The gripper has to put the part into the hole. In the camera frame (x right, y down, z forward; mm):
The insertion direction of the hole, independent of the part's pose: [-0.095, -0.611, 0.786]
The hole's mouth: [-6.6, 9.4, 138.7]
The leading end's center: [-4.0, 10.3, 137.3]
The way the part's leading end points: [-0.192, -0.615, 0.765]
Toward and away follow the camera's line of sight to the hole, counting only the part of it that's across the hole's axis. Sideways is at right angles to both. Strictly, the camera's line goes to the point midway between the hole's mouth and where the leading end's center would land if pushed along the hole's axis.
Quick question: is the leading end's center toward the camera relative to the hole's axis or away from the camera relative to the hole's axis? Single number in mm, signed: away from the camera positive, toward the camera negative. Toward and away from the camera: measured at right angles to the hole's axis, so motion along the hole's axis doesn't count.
0.0
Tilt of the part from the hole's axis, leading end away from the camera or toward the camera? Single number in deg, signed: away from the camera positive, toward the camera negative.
-1
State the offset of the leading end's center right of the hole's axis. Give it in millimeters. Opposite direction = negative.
2.4
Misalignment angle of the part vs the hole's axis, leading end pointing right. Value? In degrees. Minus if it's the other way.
-6
